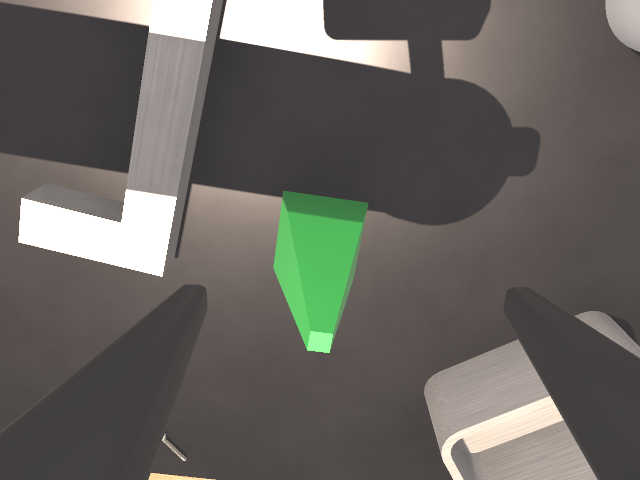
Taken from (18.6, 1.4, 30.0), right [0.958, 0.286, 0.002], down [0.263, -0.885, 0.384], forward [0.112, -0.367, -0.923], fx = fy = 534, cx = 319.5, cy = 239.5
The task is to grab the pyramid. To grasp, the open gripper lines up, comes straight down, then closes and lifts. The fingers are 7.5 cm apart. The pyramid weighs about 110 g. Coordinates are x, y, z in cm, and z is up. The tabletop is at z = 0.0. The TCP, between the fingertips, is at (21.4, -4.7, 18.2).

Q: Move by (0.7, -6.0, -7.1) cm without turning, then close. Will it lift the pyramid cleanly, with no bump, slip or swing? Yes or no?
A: Yes
